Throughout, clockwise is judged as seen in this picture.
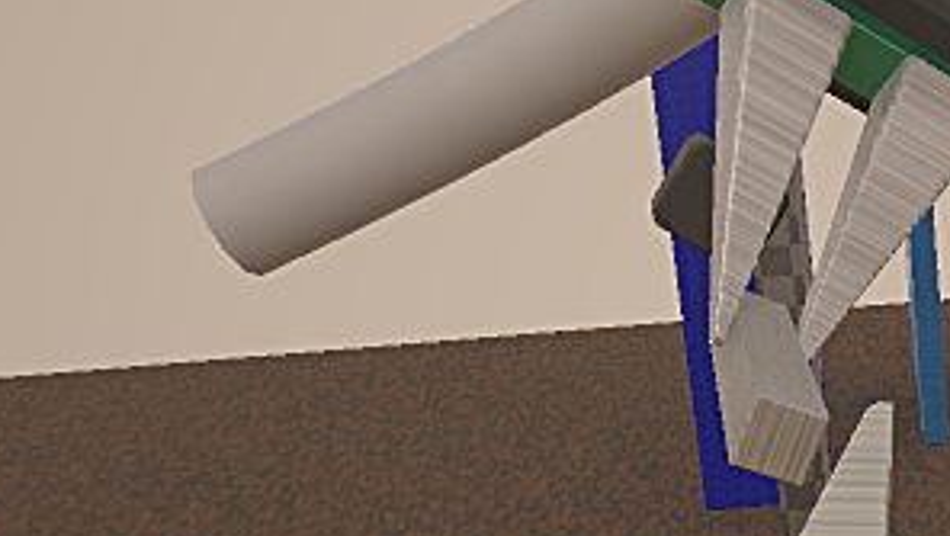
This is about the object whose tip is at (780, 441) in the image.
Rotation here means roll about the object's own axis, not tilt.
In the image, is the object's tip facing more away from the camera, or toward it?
Toward
